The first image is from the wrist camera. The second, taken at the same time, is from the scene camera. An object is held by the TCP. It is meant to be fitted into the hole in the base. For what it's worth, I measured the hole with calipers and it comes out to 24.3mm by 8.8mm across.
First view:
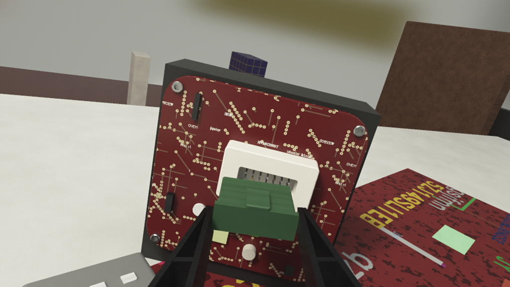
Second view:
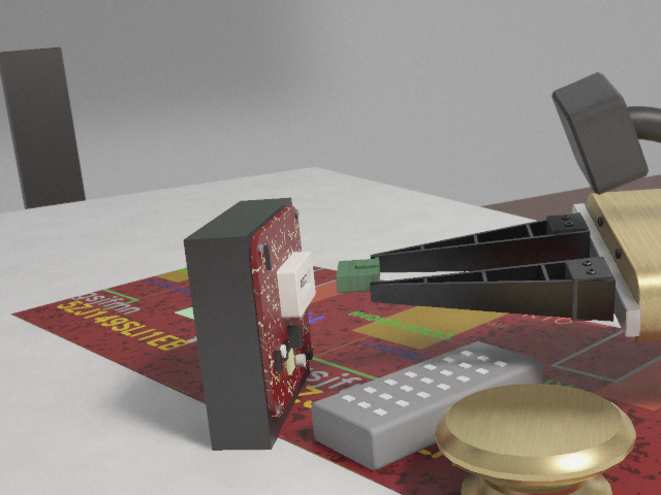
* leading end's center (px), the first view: x=255, y=191
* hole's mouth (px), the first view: x=266, y=183
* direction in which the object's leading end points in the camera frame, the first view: [0.00, -0.34, 0.94]
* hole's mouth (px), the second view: x=306, y=283
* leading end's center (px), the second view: x=338, y=276
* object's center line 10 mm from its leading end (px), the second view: x=359, y=275
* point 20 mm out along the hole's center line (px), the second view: x=347, y=281
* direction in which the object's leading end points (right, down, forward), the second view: [-0.99, 0.07, 0.08]
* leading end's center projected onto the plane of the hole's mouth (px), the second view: x=303, y=278
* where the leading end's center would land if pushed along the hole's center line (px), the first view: x=258, y=173

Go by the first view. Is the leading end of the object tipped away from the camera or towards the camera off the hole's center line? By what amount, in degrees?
1° towards

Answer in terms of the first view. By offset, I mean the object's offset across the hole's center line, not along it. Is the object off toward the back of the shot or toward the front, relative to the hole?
Toward the front

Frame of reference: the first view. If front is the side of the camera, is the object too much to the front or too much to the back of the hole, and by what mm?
Too much to the front, 3.8 mm.

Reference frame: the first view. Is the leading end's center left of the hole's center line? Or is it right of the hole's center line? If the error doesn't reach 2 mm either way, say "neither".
left

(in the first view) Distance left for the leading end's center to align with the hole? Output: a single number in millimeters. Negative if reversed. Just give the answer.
-3.6

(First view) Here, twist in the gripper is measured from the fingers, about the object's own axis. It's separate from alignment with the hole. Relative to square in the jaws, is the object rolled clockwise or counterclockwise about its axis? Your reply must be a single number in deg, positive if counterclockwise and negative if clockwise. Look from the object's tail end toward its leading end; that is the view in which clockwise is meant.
-9

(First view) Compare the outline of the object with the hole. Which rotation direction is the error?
Counterclockwise

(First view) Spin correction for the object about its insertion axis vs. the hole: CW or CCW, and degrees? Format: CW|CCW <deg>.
CW 3
